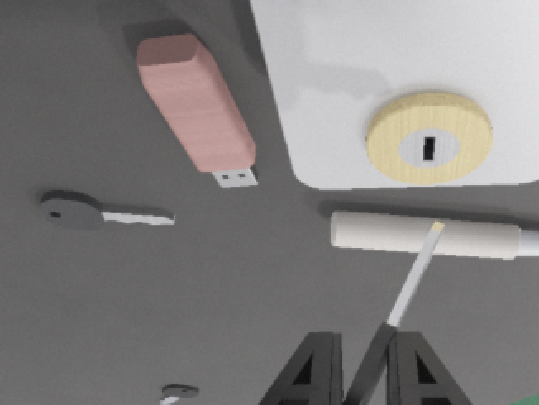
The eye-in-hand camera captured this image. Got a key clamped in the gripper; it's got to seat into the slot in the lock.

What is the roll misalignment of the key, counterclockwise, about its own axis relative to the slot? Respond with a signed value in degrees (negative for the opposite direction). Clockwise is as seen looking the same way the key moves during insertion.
-3
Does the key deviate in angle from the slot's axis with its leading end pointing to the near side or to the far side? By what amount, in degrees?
8° to the near side
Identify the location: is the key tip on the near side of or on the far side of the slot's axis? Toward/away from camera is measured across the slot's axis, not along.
near side
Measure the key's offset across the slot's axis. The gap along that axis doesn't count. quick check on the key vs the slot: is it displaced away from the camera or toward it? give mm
toward the camera, 5.9 mm
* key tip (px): (439, 224)
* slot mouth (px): (429, 148)
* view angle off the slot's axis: 53°
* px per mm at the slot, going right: 4.3
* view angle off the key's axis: 70°
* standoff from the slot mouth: 23.8 mm
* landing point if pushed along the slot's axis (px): (435, 131)
